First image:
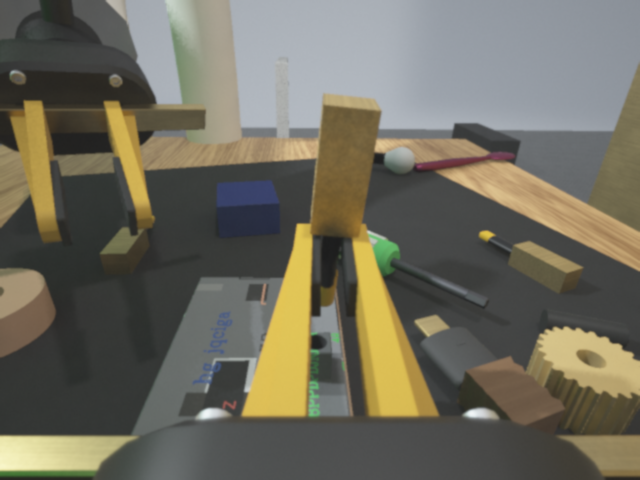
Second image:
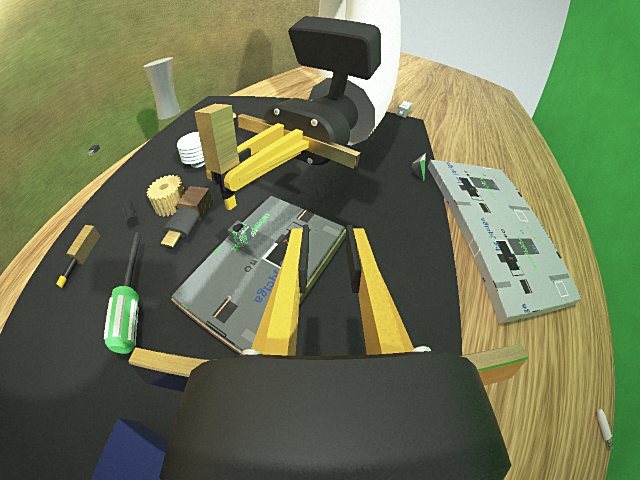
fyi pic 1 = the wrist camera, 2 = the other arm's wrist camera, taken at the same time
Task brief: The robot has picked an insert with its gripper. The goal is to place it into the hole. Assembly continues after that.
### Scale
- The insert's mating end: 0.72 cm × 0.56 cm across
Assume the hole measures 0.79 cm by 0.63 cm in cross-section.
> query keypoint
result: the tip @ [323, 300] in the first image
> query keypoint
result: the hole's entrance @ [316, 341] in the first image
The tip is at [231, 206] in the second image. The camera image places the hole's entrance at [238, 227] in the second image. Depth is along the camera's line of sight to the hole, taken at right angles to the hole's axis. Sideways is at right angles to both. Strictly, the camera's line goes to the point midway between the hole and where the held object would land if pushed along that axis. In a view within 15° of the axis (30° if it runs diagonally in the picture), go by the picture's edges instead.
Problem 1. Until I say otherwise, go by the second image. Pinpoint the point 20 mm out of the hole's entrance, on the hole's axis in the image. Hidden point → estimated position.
[233, 206]

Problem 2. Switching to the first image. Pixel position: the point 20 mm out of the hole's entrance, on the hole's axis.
[317, 296]

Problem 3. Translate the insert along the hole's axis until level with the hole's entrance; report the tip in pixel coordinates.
[321, 341]

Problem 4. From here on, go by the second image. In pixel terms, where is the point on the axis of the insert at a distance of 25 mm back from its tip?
[224, 173]

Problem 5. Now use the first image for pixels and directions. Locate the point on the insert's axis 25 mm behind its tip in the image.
[331, 237]

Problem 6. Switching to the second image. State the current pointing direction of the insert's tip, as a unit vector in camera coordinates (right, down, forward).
[-0.02, 0.72, 0.69]

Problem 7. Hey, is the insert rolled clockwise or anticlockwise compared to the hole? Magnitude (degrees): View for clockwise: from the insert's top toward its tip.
clockwise, 2.1°

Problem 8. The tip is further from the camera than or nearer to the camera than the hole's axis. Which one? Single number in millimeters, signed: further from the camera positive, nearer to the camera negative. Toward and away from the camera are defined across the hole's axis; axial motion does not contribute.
2

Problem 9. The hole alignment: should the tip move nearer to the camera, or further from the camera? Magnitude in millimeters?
nearer, 2 mm

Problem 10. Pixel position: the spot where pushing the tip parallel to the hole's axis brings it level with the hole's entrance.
[236, 226]

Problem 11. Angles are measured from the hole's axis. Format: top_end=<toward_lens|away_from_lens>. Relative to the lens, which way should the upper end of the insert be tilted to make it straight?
top_end=toward_lens

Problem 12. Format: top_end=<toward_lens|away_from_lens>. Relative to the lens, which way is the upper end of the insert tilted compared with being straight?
top_end=away_from_lens

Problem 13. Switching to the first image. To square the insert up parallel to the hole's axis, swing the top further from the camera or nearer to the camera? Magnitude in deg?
further, 4.0°

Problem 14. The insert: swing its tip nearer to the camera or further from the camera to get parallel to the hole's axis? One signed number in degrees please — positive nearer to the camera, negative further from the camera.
4.0
